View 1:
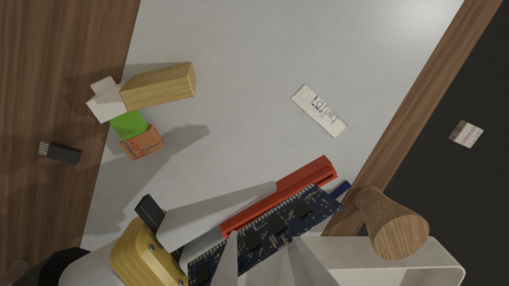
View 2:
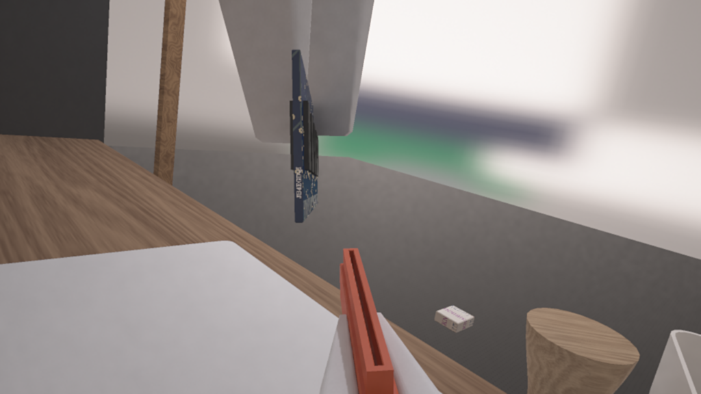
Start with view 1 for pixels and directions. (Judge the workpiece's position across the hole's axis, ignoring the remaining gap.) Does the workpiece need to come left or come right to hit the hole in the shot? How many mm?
Right, 17.2 mm
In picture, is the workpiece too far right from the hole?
No
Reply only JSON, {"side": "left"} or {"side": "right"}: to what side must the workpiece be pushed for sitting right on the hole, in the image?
{"side": "right"}
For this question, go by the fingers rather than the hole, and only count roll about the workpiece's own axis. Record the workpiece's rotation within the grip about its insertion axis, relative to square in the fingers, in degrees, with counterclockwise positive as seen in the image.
+29.6°
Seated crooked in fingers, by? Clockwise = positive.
-29.6°
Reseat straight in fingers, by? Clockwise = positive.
+29.6°
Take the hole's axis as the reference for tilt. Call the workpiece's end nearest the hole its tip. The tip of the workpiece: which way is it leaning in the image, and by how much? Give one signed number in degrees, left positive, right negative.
10.4°
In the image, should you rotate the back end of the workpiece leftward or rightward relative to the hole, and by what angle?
Leftward, 10.4°
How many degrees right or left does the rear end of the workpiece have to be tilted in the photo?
10.4° left.
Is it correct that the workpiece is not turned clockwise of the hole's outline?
No
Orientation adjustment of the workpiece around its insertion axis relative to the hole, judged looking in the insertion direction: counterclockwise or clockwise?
counterclockwise
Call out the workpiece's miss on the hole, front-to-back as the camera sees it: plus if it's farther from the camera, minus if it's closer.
-10.4 mm
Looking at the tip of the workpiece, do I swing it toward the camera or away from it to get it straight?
Toward
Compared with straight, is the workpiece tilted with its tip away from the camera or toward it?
It's tilted with its tip away from the camera.
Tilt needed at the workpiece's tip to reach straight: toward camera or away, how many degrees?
Toward, 3.0°
